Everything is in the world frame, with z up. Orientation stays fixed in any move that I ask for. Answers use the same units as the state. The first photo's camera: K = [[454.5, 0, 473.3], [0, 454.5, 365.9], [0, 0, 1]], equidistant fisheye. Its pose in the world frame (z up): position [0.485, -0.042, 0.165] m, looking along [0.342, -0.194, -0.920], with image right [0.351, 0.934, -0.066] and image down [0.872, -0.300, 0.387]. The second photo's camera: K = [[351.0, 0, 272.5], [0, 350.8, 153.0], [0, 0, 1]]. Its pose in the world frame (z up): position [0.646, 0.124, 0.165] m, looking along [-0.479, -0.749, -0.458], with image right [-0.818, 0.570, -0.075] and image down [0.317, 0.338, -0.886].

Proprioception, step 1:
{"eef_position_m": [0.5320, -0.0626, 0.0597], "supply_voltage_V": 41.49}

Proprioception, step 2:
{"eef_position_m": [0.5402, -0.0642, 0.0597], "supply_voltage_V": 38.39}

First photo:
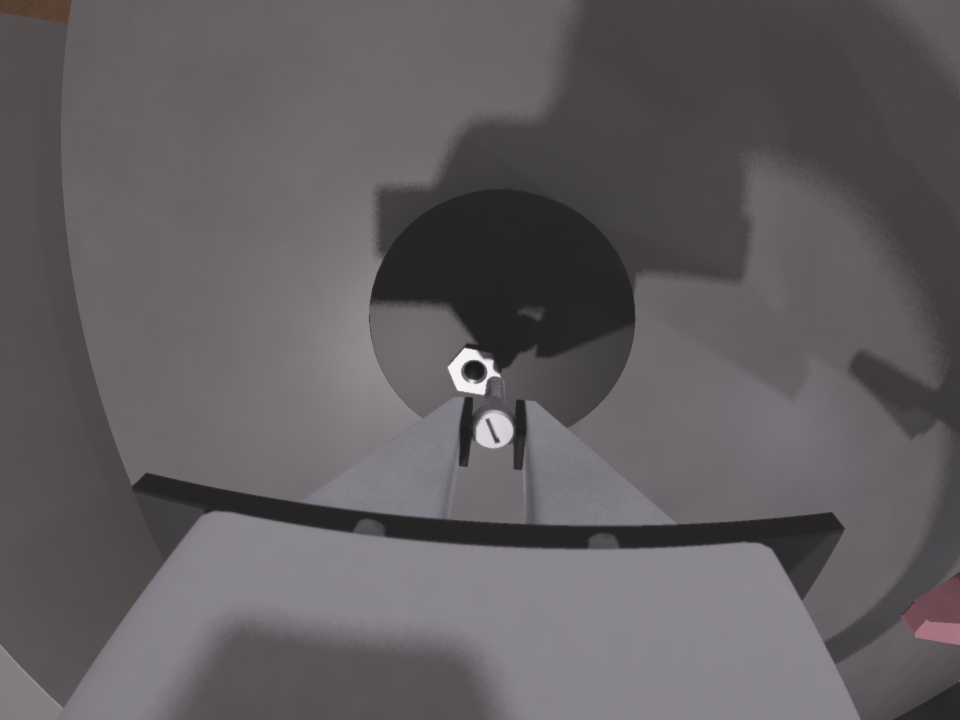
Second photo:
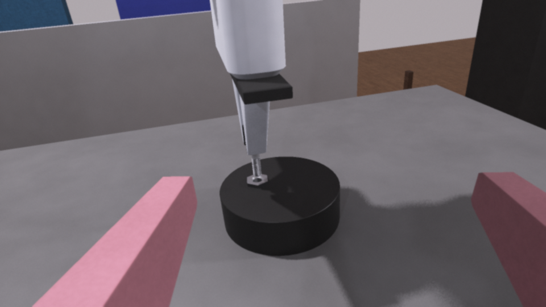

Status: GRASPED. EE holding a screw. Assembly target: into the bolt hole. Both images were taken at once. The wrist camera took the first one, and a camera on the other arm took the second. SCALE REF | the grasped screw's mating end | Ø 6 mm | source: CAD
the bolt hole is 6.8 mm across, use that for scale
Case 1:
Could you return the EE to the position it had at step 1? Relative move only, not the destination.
[-0.0082, 0.0016, 0.0000]
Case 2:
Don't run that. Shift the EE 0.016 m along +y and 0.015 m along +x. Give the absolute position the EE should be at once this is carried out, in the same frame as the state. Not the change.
[0.5552, -0.0482, 0.0597]
